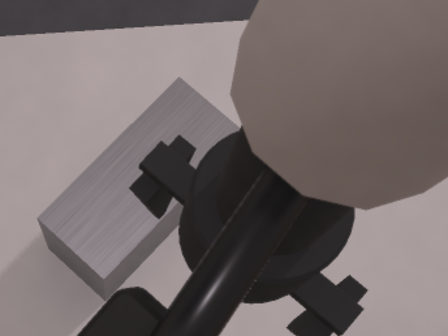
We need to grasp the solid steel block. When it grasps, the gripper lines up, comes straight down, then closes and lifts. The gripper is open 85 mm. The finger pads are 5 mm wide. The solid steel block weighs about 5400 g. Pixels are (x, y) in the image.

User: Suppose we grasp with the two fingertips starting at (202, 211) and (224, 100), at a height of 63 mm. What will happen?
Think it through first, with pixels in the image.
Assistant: Way in: clear.
The fingers overlap it by 17 mm from their tips.
They meet a corner or a slope.
That's too steep for friction to hold.
Answer: It slips out of the fingers as they lift.
